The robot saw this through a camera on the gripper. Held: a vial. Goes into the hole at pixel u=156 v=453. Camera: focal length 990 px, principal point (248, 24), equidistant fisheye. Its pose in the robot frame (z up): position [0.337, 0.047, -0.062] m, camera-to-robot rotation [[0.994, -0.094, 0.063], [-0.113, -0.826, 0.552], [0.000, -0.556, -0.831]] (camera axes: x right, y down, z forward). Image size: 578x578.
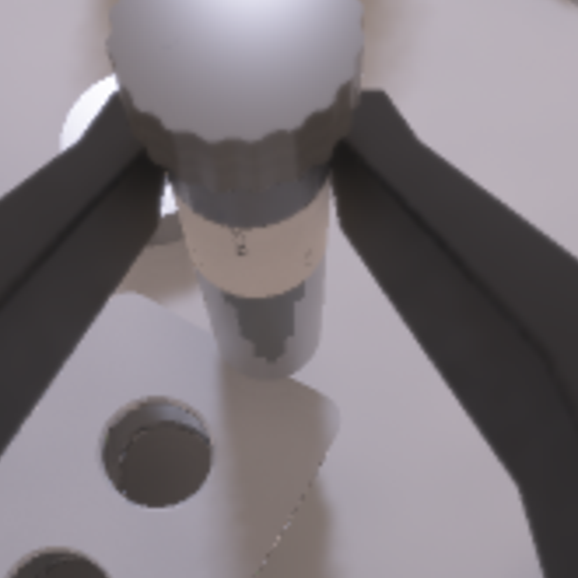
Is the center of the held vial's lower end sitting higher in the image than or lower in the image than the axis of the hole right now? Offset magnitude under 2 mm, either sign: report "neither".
Higher
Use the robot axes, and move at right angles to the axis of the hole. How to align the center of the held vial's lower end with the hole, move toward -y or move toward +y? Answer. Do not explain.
-y
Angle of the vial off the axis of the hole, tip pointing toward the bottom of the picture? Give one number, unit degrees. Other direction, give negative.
0
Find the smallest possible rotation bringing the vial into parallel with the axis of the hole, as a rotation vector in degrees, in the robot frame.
[1, 3, 0]
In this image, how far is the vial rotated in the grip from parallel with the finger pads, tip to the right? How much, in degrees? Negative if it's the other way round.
3
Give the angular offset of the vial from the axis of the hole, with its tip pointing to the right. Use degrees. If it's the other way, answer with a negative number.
3
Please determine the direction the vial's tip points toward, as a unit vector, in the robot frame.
[0.05, -0.01, -1.00]
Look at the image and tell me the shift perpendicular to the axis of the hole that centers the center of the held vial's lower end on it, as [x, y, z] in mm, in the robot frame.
[-22.5, -20.3, 0.0]
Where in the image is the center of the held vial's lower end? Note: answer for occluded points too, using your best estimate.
(268, 330)
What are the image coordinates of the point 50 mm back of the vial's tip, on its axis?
(256, 229)
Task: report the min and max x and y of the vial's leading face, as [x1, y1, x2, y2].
[220, 286, 315, 376]
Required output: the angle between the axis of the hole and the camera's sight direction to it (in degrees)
10°
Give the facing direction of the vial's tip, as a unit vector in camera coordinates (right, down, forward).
[0.05, 0.56, 0.83]
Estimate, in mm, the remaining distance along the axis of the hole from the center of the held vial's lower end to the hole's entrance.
Unclear from nearly end-on: about 0 to 17 mm. A look from the side would help.
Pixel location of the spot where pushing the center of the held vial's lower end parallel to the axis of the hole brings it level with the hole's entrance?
(267, 335)
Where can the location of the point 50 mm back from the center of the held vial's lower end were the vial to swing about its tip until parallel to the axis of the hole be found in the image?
(274, 230)
